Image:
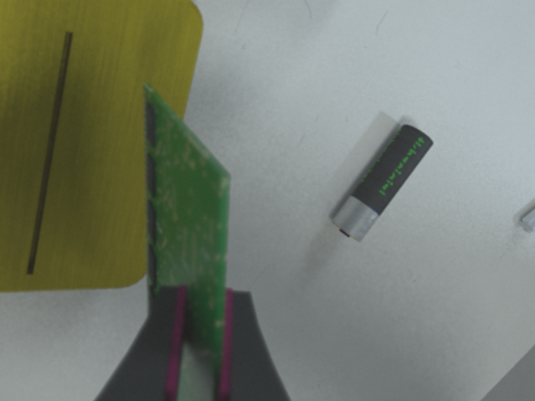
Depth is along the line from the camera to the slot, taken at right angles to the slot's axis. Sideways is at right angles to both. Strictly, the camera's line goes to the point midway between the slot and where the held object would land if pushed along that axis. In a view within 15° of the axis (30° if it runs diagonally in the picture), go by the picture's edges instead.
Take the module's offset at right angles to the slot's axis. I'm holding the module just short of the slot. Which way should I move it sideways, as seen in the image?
Left.
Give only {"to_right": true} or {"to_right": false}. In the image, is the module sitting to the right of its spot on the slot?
{"to_right": true}
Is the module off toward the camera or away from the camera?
away from the camera
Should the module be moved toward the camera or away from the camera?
toward the camera
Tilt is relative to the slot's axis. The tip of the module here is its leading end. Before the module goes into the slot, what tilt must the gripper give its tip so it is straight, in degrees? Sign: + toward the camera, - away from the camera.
+3°
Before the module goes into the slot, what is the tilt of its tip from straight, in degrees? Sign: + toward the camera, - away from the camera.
-3°
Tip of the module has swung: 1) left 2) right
2
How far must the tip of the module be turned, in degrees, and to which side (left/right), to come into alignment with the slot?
7 degrees, left
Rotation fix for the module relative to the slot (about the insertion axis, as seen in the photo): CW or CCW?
CW
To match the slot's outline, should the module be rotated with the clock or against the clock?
with
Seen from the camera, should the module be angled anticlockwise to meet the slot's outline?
No
